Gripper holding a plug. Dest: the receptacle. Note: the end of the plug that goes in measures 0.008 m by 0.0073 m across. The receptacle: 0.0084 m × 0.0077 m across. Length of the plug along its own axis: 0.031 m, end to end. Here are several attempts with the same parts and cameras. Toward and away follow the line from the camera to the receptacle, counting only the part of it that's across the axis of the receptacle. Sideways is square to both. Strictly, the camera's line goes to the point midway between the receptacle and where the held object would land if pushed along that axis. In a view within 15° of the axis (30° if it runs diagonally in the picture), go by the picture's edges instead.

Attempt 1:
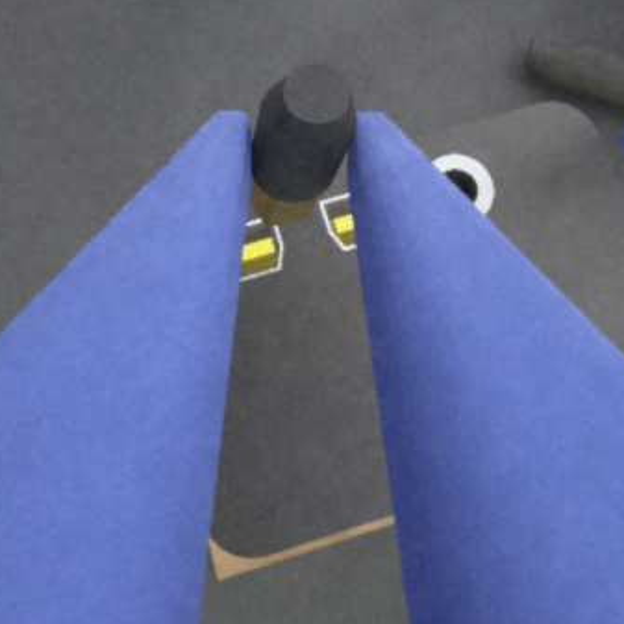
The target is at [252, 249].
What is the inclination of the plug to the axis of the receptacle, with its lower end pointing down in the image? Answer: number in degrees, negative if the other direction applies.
4
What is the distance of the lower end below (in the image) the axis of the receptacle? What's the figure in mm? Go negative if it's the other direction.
-1
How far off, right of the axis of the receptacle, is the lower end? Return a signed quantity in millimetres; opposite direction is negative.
4
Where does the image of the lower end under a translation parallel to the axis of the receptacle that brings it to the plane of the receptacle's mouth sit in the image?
[281, 240]
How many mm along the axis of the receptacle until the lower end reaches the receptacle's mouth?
Can't tell exactly from nearly end-on: roughly 21 to 37 mm. A look from the side would settle it.

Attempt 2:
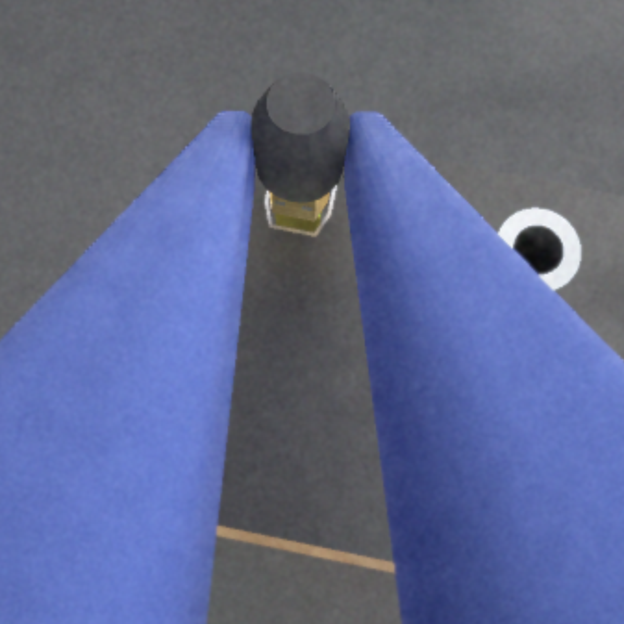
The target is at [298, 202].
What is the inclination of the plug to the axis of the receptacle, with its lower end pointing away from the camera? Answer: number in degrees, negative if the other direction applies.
0
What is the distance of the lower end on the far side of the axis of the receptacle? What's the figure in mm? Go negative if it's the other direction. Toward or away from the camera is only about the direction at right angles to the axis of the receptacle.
0
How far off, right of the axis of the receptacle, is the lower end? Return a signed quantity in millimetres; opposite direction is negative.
0
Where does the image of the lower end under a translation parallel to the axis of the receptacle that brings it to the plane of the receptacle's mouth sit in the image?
[298, 203]
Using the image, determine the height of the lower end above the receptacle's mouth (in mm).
6 mm

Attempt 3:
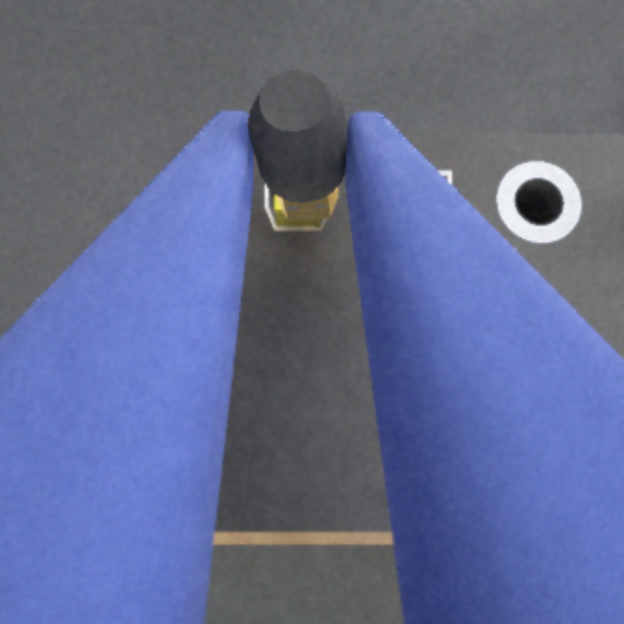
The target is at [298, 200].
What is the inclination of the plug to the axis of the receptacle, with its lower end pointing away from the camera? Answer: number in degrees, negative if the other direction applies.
-1
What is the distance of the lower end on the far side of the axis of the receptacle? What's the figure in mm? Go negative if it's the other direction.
-1
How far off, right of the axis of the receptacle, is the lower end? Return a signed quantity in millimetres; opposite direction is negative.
1
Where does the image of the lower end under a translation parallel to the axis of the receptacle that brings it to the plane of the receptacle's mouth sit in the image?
[307, 204]
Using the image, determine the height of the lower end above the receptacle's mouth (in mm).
6 mm

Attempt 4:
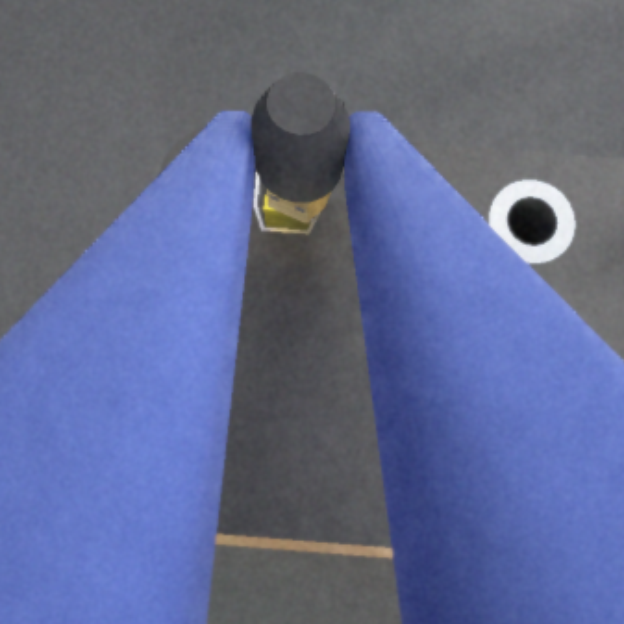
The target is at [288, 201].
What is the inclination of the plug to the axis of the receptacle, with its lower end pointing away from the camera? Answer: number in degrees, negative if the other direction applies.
0
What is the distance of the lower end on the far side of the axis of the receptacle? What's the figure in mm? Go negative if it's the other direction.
0
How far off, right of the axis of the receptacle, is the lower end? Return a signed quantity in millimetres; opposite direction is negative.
1
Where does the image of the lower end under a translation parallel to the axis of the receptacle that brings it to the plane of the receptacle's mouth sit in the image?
[298, 200]
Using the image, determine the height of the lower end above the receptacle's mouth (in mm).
4 mm

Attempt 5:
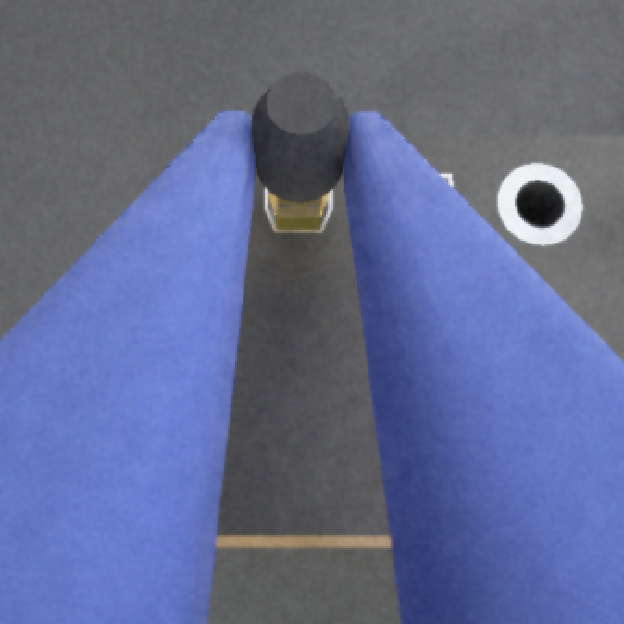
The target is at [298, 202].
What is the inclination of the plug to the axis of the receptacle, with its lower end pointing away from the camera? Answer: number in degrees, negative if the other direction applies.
0
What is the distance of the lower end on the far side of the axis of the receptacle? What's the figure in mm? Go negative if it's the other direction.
0
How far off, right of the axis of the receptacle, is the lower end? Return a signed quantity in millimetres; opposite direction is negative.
0
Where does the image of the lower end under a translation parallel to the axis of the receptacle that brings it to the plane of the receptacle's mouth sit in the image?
[298, 202]
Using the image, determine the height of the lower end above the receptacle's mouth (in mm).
5 mm

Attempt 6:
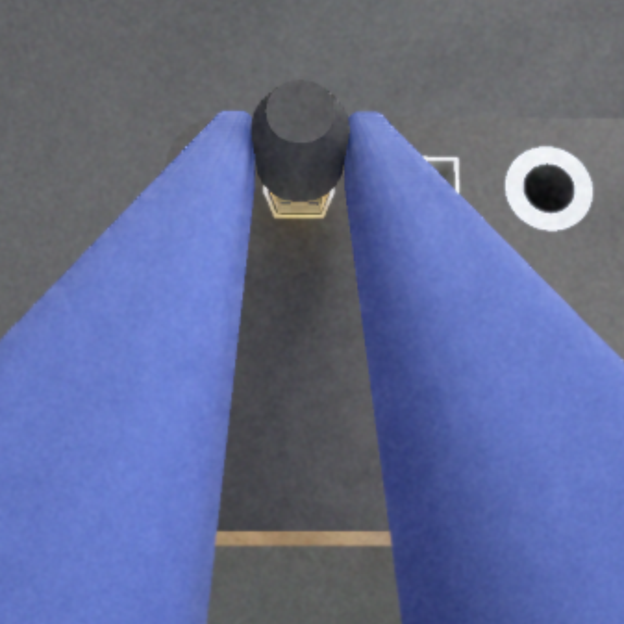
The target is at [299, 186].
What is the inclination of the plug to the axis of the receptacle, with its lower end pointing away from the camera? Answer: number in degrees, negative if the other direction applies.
3
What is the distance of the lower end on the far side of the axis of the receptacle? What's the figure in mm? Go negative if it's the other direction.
0
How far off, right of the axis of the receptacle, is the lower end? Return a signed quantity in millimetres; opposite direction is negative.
0
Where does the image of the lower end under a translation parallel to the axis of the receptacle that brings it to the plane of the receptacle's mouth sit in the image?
[299, 186]
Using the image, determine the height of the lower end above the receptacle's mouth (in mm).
0 mm

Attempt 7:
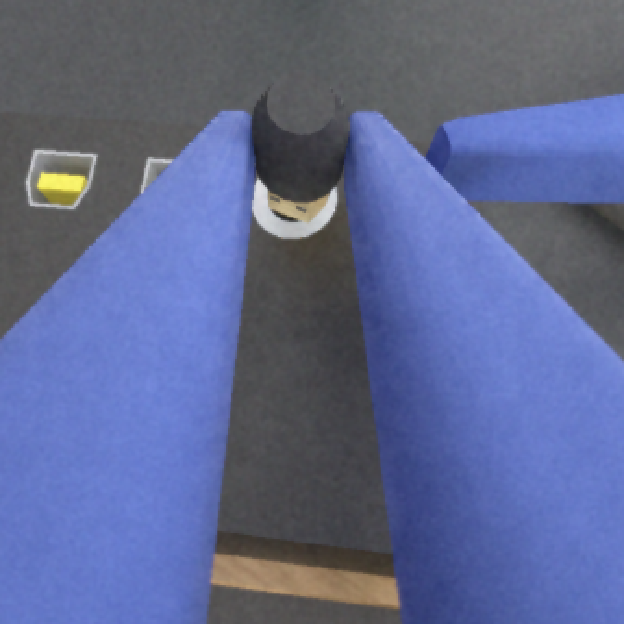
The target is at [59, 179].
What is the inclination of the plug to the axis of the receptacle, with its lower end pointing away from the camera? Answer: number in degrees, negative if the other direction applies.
10
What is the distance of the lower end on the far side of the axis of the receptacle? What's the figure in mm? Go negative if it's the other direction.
-20
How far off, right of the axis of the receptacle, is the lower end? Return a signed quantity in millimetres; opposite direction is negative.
28
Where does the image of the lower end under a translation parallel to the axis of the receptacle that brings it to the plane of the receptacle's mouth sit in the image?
[300, 199]
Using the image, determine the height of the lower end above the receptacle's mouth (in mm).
3 mm

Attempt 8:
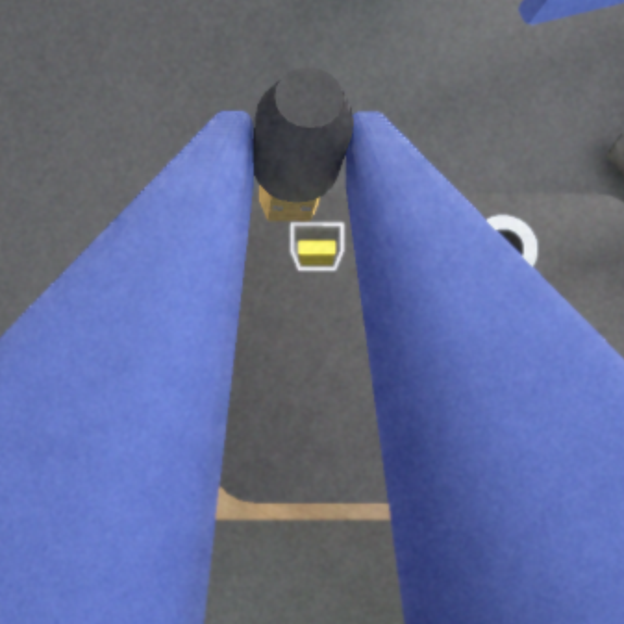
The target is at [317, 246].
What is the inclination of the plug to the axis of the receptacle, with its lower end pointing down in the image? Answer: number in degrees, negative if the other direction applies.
2
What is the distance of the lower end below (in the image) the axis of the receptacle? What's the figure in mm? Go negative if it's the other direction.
4
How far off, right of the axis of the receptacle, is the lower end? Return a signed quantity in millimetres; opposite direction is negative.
-5
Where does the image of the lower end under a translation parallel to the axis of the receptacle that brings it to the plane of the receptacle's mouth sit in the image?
[289, 267]
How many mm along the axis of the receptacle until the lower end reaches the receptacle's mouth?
Can't tell exactly from nearly end-on: roughly 42 to 60 mm. A look from the side would settle it.
